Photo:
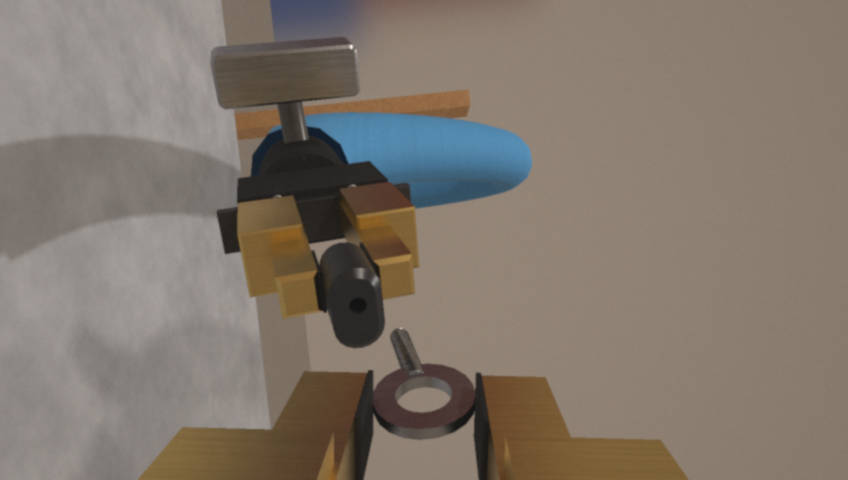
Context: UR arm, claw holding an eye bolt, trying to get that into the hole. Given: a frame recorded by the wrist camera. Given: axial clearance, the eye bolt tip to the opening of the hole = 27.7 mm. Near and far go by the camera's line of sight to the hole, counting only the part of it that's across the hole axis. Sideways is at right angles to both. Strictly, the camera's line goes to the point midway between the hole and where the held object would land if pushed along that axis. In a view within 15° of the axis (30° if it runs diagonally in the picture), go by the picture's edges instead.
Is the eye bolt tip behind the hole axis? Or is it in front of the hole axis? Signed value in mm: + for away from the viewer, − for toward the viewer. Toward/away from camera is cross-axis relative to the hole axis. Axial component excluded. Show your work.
Leading end at [399, 335], hole at [357, 305]
Gap along the axis ≈ 27.7 mm
Pushed straight in, it lands at [376, 292]
Its miss has a component of 3.6 px toward the viewer
Scale that way ≈ 2.94 px/mm
Offset = 3.6 / 2.94 = 1.2 mm
=> -1.2
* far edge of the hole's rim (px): [361, 312]
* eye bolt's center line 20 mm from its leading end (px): [416, 380]
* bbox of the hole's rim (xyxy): [349, 297, 366, 313]
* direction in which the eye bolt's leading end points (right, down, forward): [-0.24, -0.36, 0.90]
